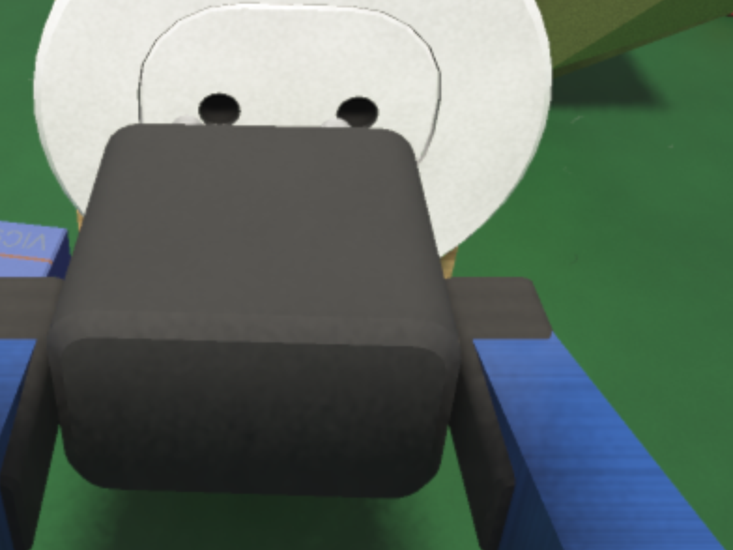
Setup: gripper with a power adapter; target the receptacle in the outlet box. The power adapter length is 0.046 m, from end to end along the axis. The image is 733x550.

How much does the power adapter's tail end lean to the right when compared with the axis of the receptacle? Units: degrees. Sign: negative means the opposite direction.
-1.9
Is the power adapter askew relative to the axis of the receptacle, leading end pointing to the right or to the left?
right
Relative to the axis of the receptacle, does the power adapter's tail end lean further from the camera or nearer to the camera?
nearer
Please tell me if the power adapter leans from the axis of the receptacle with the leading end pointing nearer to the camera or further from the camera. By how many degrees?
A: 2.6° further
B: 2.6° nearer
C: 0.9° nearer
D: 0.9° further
A
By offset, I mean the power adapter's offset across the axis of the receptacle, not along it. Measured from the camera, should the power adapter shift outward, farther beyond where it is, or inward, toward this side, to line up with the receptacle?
Outward
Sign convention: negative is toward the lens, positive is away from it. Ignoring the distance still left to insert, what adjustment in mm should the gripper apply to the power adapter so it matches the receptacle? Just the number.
2
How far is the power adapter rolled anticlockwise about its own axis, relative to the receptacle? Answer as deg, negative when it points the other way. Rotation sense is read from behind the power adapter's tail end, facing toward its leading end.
1.7
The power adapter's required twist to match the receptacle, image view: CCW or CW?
CW
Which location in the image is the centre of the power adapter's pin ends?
(260, 129)
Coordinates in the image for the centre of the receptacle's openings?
(288, 112)
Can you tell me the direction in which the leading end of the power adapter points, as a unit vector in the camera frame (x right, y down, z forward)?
[0.04, -0.53, 0.85]
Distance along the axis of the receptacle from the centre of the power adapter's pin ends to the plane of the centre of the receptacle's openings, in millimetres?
7 mm
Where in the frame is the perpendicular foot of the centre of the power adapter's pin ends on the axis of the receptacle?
(290, 141)
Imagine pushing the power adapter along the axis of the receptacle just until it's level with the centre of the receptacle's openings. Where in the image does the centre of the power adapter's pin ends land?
(260, 100)
